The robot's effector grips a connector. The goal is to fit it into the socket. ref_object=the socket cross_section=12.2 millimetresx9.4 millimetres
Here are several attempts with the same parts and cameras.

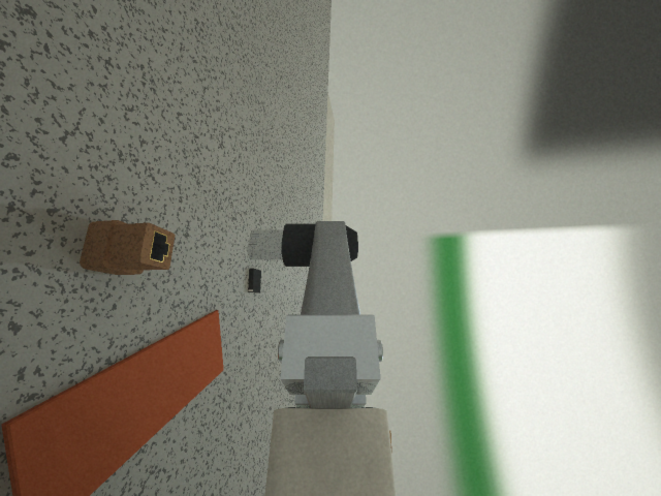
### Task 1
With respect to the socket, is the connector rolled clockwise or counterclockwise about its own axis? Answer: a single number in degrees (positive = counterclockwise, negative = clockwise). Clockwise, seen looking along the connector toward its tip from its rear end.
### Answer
-25.8
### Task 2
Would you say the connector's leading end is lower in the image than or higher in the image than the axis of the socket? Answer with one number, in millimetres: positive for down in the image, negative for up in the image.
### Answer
1
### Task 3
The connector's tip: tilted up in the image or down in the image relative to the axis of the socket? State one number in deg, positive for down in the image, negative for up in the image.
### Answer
-2.5
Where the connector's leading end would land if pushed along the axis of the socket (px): (165, 248)
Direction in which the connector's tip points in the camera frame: [-1.00, 0.00, 0.00]
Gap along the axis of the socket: 42 mm

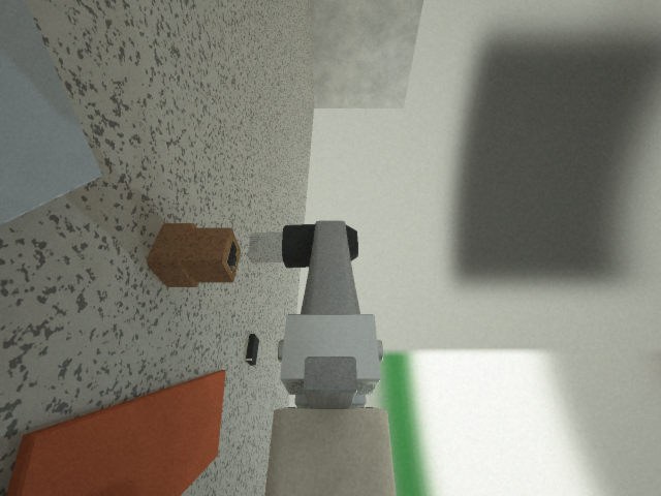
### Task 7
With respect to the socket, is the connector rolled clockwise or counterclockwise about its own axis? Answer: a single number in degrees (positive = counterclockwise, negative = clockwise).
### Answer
6.5
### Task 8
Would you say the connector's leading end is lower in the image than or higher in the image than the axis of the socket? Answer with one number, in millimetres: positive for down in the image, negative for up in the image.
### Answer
-3
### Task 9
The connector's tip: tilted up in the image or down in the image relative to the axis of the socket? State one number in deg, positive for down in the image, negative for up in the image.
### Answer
2.1
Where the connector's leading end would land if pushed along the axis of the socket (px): (234, 248)
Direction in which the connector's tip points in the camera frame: [-1.00, 0.04, 0.01]
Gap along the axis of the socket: 7 mm

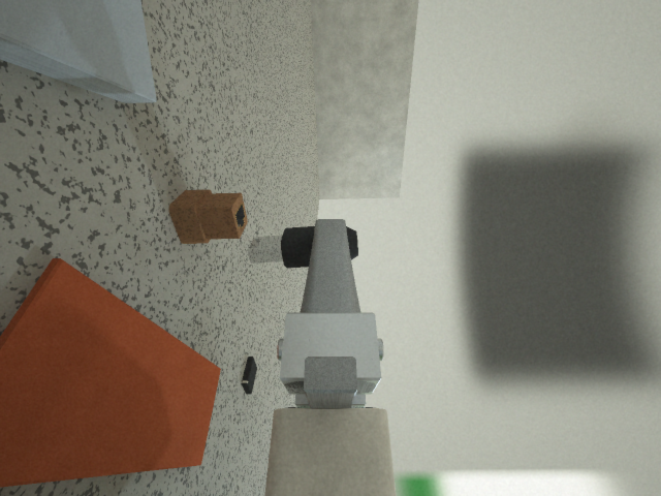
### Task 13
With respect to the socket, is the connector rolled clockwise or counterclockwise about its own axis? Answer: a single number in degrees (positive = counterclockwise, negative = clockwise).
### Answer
-3.4
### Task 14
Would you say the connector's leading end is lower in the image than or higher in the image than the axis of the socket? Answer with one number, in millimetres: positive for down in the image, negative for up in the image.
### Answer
16
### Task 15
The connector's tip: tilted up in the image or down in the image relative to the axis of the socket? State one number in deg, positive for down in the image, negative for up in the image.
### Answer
2.5
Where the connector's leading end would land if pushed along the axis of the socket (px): (229, 250)
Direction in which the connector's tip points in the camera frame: [-1.00, 0.06, 0.05]
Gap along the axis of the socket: 10 mm

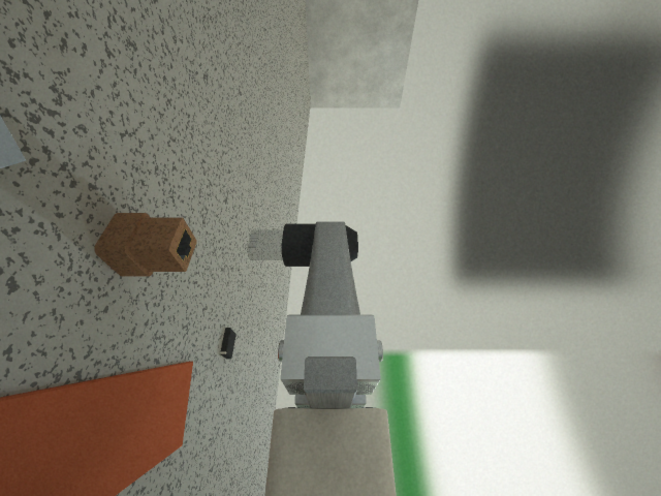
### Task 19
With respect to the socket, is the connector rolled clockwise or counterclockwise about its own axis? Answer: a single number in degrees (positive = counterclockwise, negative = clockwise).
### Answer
0.0
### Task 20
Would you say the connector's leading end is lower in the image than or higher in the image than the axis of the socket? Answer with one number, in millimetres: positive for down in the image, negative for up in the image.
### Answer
0
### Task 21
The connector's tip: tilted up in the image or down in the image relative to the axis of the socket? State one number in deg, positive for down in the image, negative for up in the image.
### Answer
0.0
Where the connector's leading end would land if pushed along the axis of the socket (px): (184, 244)
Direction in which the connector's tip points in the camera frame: [-1.00, 0.00, 0.00]
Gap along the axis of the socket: 29 mm
